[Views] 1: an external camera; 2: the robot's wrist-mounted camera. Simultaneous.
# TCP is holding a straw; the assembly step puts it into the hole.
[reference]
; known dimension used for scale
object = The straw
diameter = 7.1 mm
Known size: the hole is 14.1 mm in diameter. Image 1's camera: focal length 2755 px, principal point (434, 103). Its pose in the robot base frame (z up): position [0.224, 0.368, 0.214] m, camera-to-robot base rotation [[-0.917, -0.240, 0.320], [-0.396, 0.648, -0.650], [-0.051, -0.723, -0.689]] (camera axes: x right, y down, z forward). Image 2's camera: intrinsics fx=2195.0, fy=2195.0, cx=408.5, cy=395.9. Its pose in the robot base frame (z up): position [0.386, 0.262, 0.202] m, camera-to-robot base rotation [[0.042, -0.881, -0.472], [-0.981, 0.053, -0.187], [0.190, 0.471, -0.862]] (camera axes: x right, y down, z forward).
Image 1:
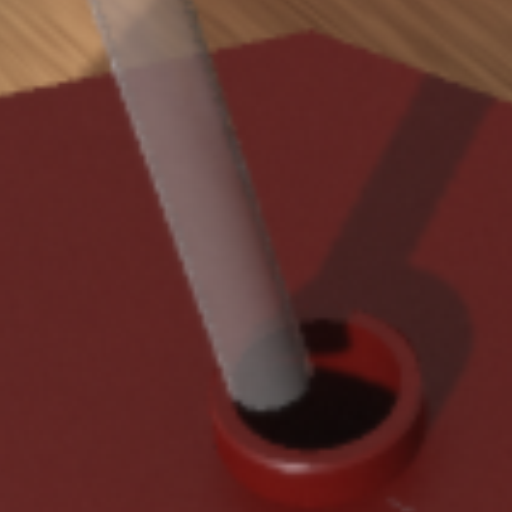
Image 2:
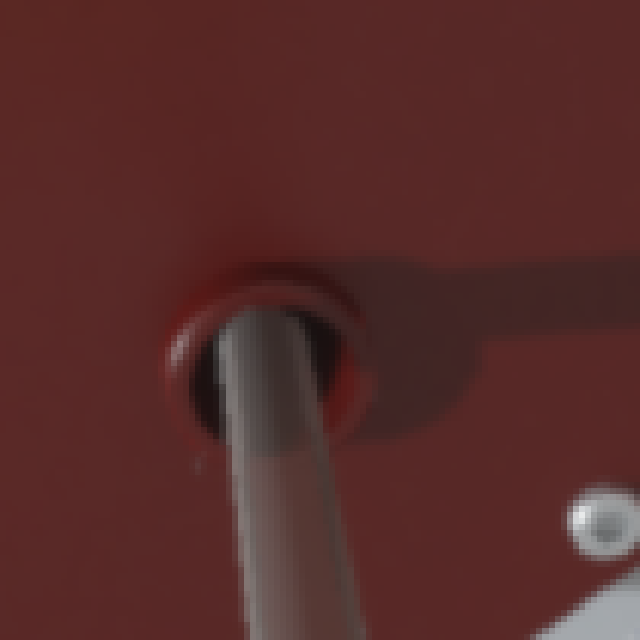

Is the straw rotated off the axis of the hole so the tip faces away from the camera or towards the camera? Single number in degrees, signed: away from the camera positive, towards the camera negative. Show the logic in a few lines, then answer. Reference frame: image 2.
If it were straight, the straw would be seen about 28° from end-on
It's seen about 22° from end-on
Its rear end leans 28 - 22 = 6° towards the camera, so its tip points away from the camera
=> 6

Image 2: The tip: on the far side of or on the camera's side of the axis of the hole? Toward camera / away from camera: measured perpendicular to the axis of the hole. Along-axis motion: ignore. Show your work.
Image 2: tip at (263, 346), hole at (274, 382)
Image 1: tip at (269, 375), hole at (316, 383)
Let g be the gap along the axis, d the offset away from image 2's camera, and s the offset to the right in image 2
s ≈ 0.0 mm
In image 2 it looks -3.1 mm out along the axis: 0.49 g + 0.87 d = -3.1
In image 1 it looks 1.2 mm out along the axis: 0.65 g - 0.2 d + 0.73 s = 1.2
Solving: g = 0.6 mm, d = -3.9 mm
=> Camera's side

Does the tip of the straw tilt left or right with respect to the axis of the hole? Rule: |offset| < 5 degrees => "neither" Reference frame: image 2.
neither
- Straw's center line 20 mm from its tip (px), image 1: (214, 214)
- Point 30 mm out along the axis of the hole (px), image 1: (283, 122)
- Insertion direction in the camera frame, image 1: [0.05, 0.72, 0.69]
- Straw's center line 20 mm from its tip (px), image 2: (278, 445)
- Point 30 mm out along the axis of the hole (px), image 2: (331, 578)
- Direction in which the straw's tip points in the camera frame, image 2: [-0.12, -0.39, 0.92]
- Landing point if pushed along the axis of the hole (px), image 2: (262, 343)
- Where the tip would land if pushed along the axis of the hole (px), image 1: (270, 380)

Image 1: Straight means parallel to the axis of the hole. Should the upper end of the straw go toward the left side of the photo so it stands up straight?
No

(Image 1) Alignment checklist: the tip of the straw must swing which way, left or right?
left
